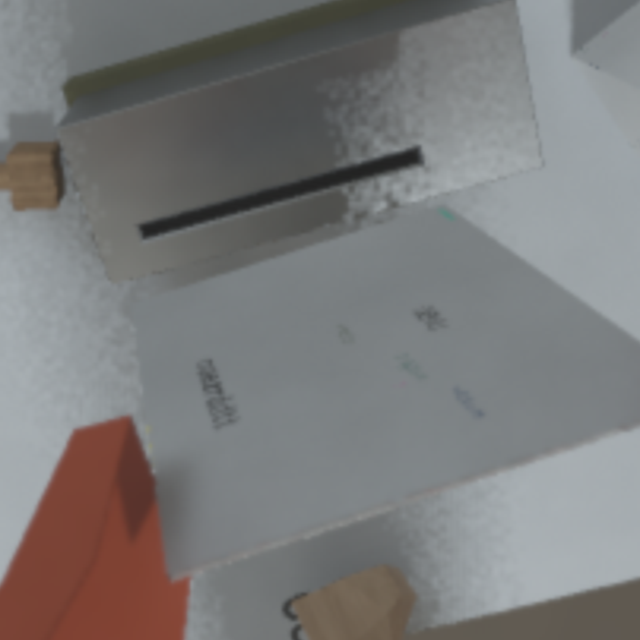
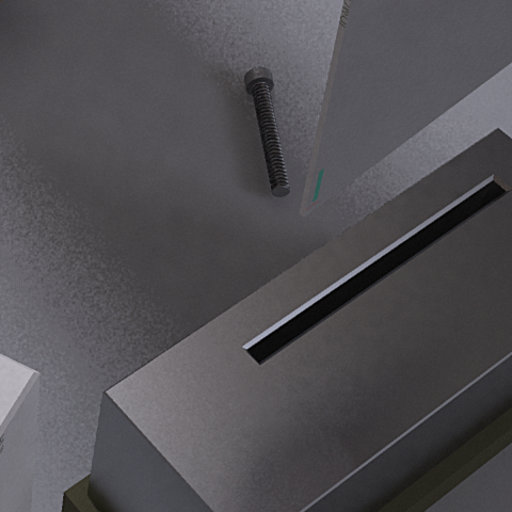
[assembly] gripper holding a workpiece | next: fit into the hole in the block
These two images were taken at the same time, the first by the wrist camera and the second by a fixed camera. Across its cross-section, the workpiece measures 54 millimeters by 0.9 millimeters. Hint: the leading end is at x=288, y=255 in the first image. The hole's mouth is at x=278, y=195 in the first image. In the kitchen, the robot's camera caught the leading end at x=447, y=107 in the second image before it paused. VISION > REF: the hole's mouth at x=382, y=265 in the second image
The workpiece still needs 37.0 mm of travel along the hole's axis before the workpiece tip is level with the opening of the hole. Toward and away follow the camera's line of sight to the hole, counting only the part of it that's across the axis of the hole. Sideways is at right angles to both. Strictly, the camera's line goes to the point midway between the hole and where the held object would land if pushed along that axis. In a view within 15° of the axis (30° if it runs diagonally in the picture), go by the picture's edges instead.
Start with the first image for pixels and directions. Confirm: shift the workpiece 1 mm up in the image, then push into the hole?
Not yet. Tilt the workpiece's back end 7° left and 2° down in the image, pivoting on its leading end. Then make that move, and push it straight in.
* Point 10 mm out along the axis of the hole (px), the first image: x=280, y=208
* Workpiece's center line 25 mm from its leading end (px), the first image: x=318, y=299
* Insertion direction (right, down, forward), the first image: [-0.03, -0.43, 0.90]
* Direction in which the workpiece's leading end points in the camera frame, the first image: [-0.15, -0.38, 0.91]
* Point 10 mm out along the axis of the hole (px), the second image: x=398, y=228
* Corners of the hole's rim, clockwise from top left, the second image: x=247, y=347, x=494, y=177, x=507, y=189, x=260, y=360
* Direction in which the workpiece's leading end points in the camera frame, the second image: [0.09, 0.46, 0.88]
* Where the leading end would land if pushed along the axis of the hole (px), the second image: x=379, y=261
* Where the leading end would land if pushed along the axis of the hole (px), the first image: x=279, y=199
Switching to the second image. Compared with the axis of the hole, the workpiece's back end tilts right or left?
Left
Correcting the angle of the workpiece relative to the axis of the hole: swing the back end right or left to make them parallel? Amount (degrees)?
3° right
